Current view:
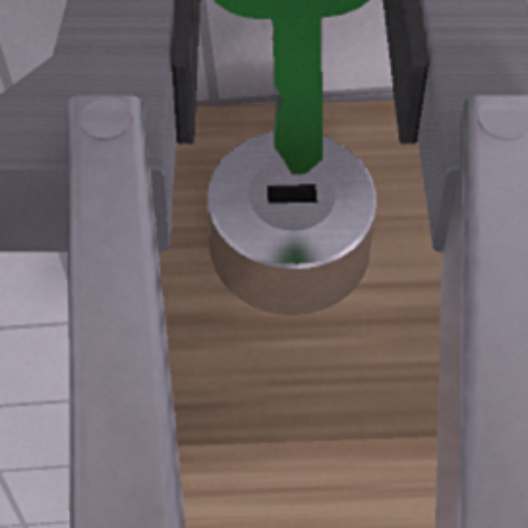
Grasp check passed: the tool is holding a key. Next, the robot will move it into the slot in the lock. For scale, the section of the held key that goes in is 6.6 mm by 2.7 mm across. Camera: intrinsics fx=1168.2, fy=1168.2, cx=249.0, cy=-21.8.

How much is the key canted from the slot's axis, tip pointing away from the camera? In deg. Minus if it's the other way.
-1.2

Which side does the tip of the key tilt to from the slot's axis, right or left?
Right

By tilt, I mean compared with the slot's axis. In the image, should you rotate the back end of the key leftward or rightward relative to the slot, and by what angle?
Rightward, 2.6°

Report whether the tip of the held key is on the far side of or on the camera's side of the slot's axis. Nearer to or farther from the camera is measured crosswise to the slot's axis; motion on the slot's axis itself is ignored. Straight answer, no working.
Camera's side

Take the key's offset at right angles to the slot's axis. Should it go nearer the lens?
No
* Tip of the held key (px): (298, 166)
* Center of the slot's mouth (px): (292, 194)
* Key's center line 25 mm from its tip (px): (295, 37)
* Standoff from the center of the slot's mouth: 10 mm
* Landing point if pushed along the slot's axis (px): (296, 208)
